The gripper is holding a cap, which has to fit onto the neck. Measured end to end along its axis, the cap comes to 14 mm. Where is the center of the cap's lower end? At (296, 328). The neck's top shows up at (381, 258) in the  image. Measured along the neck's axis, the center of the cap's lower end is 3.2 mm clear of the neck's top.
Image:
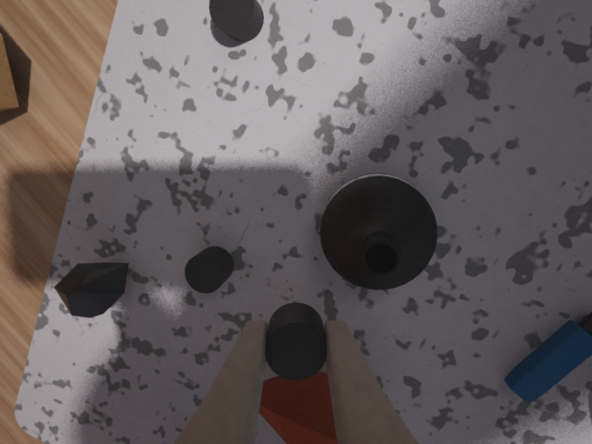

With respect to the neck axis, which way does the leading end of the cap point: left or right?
Left
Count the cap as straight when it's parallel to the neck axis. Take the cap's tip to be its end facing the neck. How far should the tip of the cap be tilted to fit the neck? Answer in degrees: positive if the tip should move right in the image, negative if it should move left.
+9°
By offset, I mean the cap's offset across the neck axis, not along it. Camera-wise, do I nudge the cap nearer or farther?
nearer
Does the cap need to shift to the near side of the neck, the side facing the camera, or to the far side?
near
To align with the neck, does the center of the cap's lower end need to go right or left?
Right
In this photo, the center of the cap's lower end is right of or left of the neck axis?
Left
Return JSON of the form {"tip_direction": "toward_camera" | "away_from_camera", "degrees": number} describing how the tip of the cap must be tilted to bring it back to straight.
{"tip_direction": "toward_camera", "degrees": 2}
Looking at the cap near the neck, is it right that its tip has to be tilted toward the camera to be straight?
Yes
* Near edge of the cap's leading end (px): (299, 302)
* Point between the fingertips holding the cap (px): (296, 336)
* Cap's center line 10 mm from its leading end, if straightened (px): (289, 345)
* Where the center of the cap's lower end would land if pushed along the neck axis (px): (297, 323)
